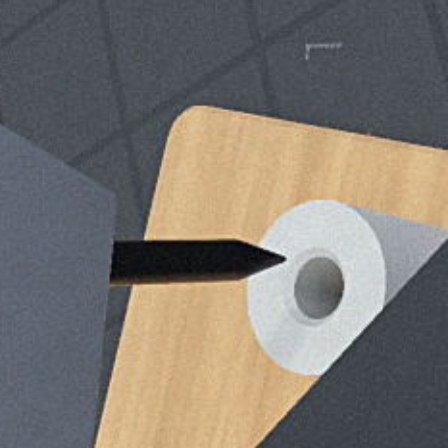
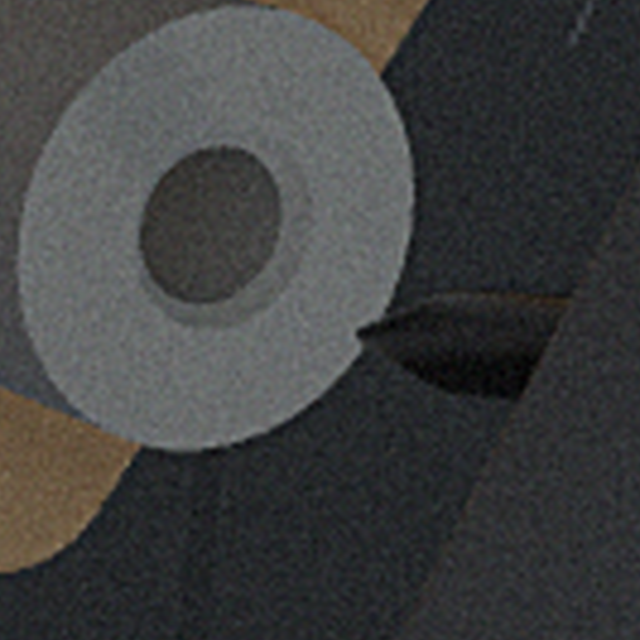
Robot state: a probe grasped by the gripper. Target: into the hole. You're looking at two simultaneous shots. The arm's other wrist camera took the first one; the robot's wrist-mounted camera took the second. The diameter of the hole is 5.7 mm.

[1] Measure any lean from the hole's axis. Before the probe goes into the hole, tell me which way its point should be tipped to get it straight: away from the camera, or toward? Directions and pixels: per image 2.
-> Toward
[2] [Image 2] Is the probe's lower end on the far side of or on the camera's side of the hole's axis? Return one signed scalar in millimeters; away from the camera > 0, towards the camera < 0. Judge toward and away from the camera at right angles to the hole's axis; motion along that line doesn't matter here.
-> 2
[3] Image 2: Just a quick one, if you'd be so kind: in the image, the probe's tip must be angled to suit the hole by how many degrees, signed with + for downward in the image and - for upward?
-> -10°
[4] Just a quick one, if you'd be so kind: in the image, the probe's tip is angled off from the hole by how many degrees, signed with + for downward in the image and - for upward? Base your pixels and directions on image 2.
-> +10°
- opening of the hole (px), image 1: (313, 286)
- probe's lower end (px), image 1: (284, 258)
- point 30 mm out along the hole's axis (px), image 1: (63, 243)
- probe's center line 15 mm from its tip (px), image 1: (140, 262)
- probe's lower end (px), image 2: (362, 334)
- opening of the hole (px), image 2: (225, 230)
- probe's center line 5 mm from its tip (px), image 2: (452, 341)
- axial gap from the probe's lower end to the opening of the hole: 6 mm
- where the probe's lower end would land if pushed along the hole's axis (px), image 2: (244, 289)
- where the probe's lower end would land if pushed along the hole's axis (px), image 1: (330, 267)
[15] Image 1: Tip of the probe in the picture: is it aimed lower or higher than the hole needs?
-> higher
